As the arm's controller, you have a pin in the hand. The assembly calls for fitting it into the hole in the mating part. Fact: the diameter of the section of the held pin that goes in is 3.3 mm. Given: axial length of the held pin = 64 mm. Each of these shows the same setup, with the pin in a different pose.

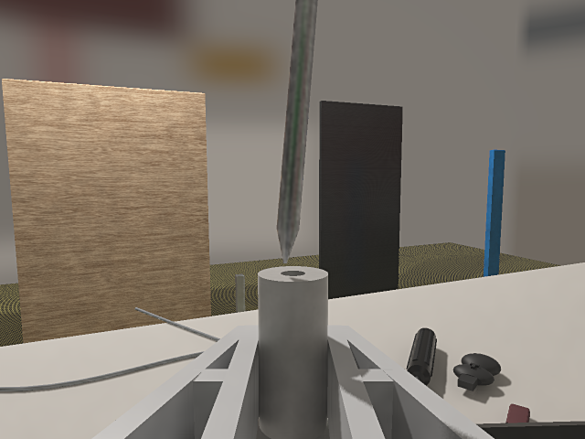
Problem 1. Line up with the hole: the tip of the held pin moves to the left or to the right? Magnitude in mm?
Right, 1.2 mm
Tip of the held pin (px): (284, 263)
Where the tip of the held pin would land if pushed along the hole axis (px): (285, 275)
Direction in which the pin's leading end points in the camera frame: [-0.08, 1.00, -0.04]

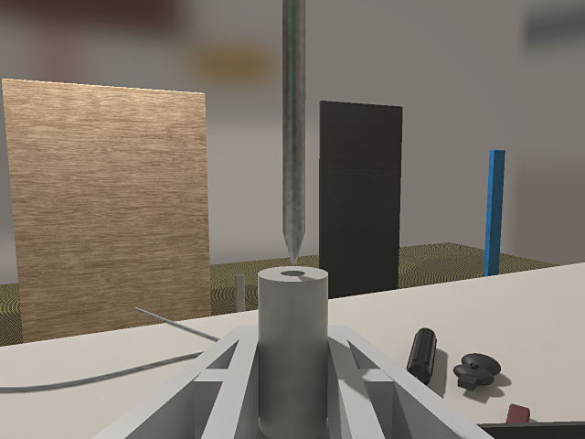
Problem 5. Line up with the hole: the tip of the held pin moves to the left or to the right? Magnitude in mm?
Left, 0.1 mm
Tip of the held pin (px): (293, 265)
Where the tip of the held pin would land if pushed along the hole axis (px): (293, 273)
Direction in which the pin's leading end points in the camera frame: [0.00, 1.00, 0.08]
